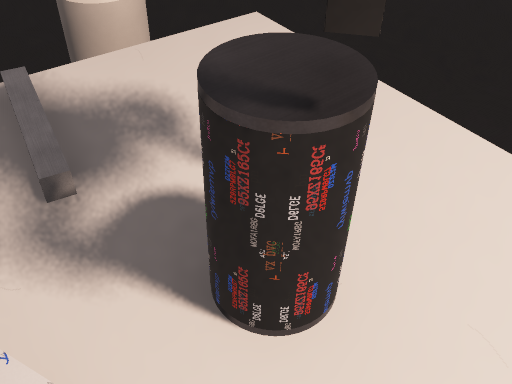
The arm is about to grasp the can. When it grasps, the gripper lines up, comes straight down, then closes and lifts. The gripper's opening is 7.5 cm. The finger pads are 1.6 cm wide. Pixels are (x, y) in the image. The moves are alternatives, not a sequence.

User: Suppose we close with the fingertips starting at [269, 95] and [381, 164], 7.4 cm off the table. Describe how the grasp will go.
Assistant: It slips out as the fingers close.

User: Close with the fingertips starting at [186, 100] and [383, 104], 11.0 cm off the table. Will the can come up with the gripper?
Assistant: Yes.

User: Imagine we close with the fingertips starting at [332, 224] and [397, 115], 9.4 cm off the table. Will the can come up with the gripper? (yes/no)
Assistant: no

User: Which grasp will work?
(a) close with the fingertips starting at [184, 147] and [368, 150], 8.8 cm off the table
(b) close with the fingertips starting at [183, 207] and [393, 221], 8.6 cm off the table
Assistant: (a)

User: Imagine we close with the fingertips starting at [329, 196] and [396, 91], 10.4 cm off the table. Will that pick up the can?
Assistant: No.

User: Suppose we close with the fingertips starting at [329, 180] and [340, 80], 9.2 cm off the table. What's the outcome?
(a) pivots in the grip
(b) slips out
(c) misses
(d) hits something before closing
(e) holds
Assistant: d
